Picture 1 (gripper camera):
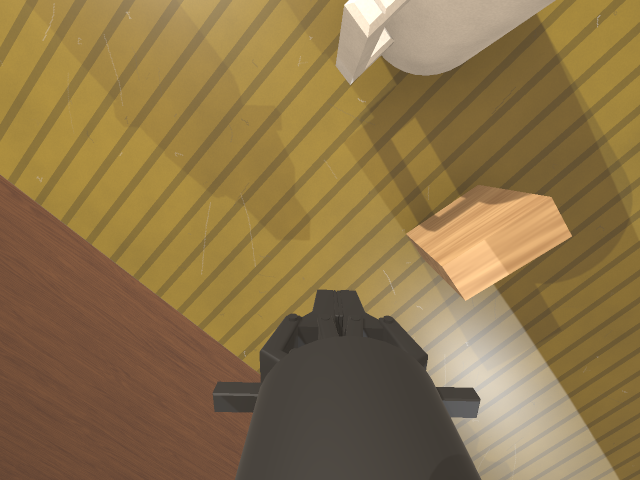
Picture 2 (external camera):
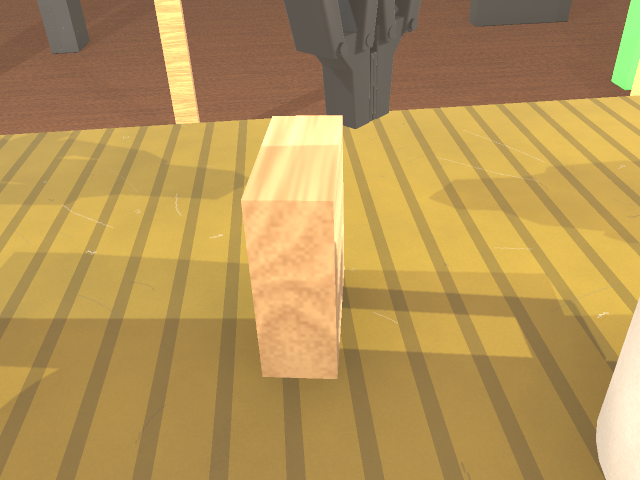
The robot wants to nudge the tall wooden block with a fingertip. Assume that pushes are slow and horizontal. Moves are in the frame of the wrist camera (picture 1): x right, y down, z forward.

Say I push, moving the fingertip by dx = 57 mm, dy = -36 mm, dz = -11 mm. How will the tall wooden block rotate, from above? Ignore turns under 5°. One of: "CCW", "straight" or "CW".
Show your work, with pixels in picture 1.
The push goes from (336, 302) to (439, 242).
In picture 1, it goes mostly right.
The center of mass is at (472, 234). Projected to the push's height, it's at (479, 238).
The push's line passes above the center of mass.
Pushing right, above the center of mass, turns it clockwise.
Answer: CW

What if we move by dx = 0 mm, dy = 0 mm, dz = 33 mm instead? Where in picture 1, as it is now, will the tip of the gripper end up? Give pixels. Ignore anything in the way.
(333, 292)
